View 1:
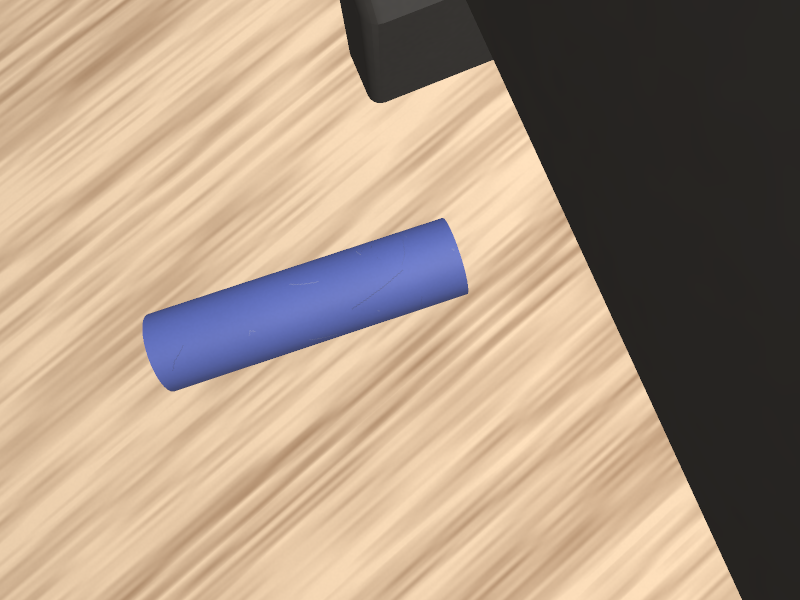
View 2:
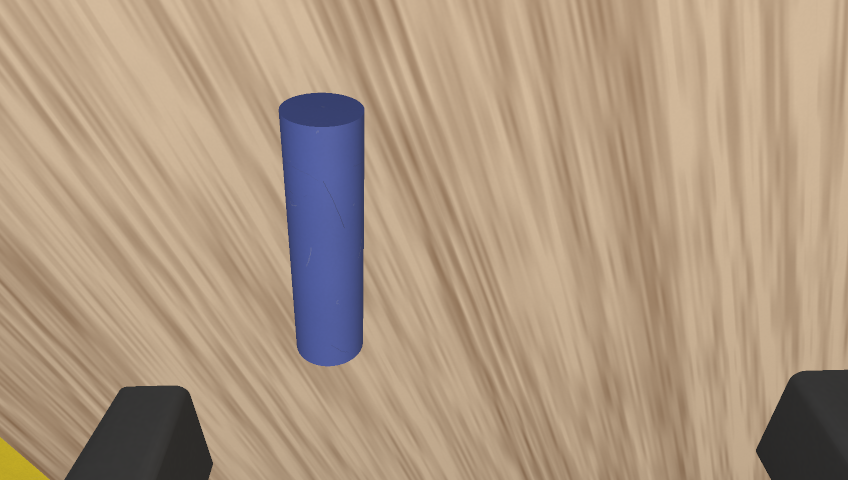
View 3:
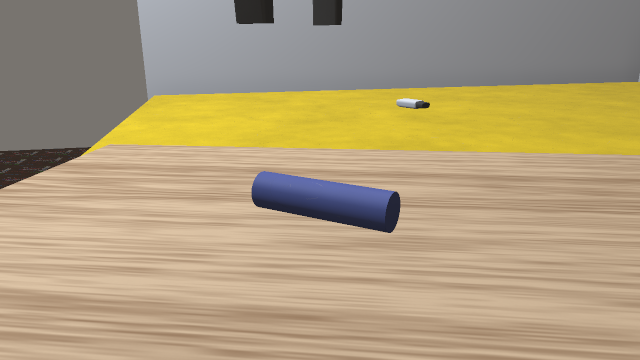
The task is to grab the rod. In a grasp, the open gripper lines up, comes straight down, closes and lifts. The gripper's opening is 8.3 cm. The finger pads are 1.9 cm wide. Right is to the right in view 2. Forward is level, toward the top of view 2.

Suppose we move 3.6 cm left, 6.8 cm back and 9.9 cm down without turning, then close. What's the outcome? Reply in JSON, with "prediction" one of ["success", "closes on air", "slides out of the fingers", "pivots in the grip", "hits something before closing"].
{"prediction": "success"}

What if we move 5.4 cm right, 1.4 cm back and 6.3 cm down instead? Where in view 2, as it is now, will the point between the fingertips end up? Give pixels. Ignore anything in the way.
[678, 244]

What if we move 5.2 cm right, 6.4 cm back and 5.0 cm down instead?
[647, 422]

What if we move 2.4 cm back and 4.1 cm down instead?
[462, 340]
